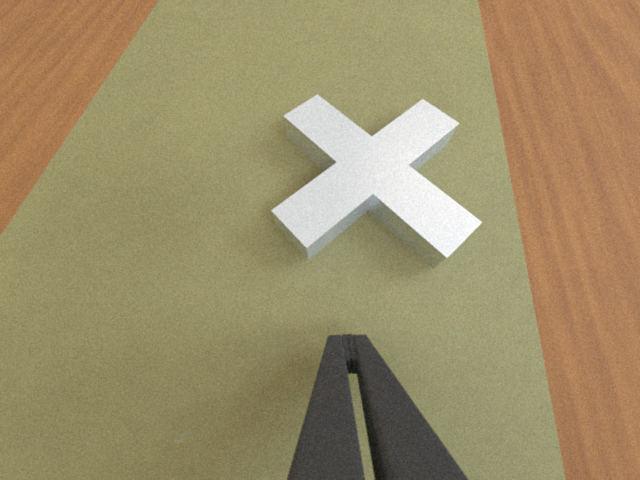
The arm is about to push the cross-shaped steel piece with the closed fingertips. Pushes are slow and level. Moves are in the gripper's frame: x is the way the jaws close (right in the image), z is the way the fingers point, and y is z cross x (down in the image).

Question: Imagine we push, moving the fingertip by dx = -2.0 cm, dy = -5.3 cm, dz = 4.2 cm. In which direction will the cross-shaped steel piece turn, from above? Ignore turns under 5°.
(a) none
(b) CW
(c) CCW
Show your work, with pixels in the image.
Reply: The push goes from [346, 340] to [300, 202].
In the image, it goes mostly up.
The center of mass is at [369, 173].
The push's line passes left of the center of mass.
Pushing up, left of the center of mass, turns it clockwise.
Answer: b

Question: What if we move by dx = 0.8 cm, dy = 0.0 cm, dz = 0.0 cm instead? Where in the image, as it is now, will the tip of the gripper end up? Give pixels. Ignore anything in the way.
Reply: [365, 339]

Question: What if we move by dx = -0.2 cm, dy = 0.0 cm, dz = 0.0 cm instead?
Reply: [342, 340]
